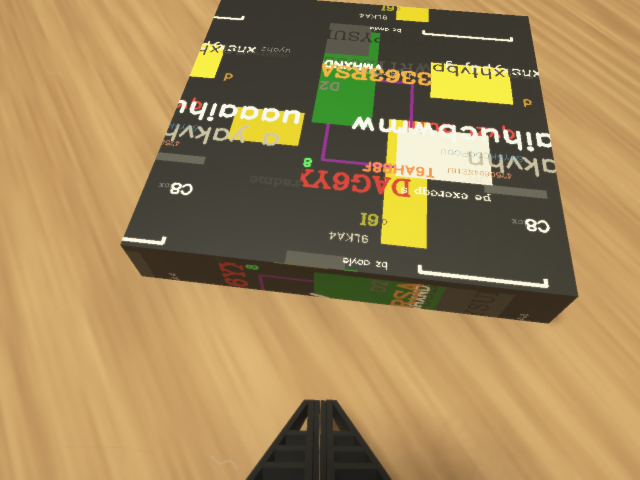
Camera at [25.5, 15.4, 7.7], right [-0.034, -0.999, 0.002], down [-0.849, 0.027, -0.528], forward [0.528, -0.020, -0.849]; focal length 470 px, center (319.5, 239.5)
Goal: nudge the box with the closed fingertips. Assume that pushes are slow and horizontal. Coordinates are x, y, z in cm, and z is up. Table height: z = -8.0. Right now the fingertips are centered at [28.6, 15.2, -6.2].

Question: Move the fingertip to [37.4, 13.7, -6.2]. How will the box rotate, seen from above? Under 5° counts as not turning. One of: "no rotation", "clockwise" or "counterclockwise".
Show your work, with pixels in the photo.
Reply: The push goes from [320, 405] to [352, 167].
In the photo, it goes mostly up.
The center of mass is at [358, 130]. Projected to the push's height, it's at [359, 118].
The push's line passes through the center of mass.
Pushing up, through the center of mass, slides it with almost no turn.
Answer: no rotation

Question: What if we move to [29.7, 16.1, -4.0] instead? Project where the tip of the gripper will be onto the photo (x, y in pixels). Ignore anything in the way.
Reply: [286, 341]

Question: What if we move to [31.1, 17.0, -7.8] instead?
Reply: [264, 340]
